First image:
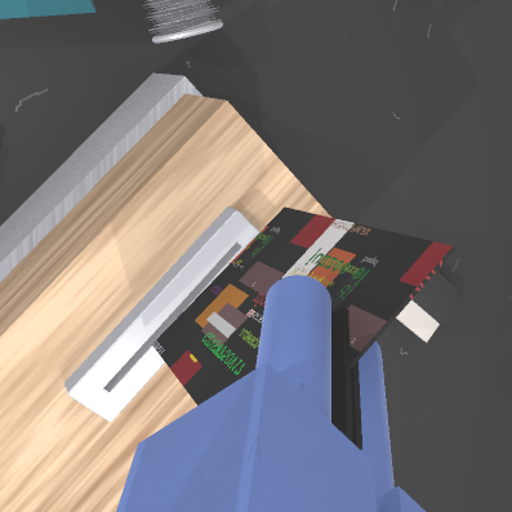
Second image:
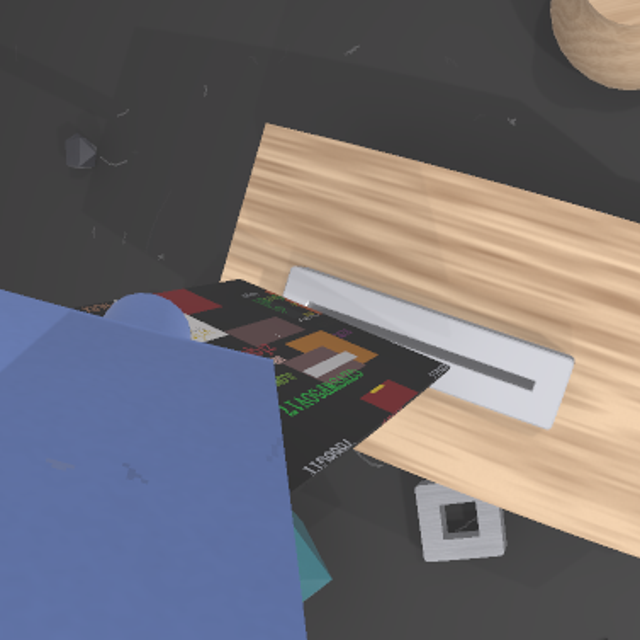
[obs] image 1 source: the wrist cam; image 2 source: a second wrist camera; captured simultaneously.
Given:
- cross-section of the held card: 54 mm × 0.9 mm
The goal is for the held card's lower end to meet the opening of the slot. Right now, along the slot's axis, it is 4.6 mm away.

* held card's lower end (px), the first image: [220, 274]
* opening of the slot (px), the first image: [174, 315]
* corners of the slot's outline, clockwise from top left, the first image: [236, 242], [241, 247], [110, 392], [104, 388]
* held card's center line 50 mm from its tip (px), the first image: [284, 313]
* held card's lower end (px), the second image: [339, 322]
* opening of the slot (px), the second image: [416, 345]
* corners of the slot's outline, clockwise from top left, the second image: [308, 301], [534, 381], [530, 390], [306, 310]
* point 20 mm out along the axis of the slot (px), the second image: [391, 352]
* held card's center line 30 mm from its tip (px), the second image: [275, 345]
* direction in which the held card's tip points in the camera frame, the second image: [0.52, -0.04, 0.85]
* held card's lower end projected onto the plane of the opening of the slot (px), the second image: [346, 321]
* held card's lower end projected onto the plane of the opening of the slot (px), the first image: [215, 270]
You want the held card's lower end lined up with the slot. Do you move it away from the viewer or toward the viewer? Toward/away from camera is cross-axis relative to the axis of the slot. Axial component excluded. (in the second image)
toward
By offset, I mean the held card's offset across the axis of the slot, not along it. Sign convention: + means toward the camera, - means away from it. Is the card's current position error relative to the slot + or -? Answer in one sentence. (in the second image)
The error is -.
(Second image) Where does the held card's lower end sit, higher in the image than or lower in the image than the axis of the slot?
higher
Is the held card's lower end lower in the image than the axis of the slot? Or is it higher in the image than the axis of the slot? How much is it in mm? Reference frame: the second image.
higher, 8.4 mm
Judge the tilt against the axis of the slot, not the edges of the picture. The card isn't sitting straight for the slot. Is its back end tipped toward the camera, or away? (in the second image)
Away
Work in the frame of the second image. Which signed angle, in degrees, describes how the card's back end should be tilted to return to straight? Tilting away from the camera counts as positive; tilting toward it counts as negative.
-5°
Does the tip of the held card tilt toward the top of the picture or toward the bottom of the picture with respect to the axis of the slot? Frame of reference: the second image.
up
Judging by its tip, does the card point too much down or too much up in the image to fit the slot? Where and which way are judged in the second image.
up
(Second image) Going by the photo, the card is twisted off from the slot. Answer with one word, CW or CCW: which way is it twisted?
CW
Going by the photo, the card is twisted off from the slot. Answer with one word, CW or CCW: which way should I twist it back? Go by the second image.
CCW
